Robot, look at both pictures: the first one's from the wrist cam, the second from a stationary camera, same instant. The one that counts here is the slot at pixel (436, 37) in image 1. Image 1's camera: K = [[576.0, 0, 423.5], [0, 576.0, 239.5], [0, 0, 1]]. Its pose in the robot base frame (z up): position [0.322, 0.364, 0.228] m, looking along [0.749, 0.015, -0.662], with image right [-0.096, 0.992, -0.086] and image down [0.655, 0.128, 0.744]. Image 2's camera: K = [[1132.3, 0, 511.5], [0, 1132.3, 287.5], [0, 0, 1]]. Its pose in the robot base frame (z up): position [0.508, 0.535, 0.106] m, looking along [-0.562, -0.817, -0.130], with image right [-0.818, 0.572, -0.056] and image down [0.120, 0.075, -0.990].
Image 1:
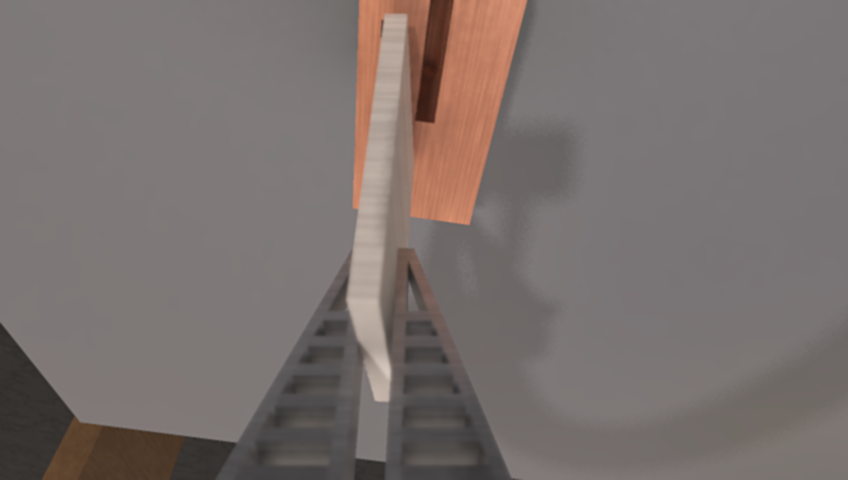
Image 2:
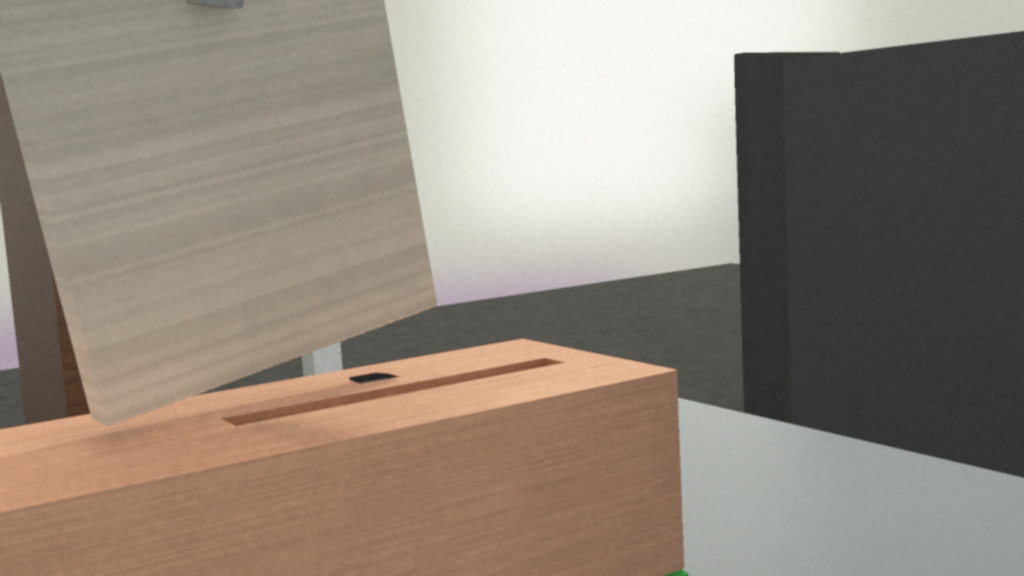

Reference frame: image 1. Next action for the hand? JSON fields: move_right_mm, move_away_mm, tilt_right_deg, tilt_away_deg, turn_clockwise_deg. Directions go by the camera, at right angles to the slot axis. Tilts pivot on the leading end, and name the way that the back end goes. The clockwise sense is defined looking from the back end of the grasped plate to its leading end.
{"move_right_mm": 7.7, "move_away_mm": -19.8, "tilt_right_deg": -4, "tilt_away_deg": -9, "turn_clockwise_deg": 7}
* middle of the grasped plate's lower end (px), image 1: (401, 99)
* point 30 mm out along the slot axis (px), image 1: (428, 93)
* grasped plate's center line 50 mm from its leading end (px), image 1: (389, 227)
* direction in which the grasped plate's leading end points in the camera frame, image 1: [0.05, -0.84, 0.54]
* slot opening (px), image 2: (406, 388)
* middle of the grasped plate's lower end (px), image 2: (280, 358)
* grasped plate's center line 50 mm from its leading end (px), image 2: (217, 65)
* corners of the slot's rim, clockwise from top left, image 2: (220, 418), (545, 357), (566, 362), (235, 426)
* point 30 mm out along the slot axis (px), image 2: (394, 218)
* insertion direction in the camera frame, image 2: [0.06, 0.99, 0.13]
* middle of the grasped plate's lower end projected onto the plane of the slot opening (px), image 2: (283, 399)
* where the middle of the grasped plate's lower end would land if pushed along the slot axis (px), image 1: (403, 87)

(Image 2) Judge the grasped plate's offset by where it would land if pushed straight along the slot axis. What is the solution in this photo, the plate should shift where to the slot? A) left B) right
B

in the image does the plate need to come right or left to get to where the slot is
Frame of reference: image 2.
right
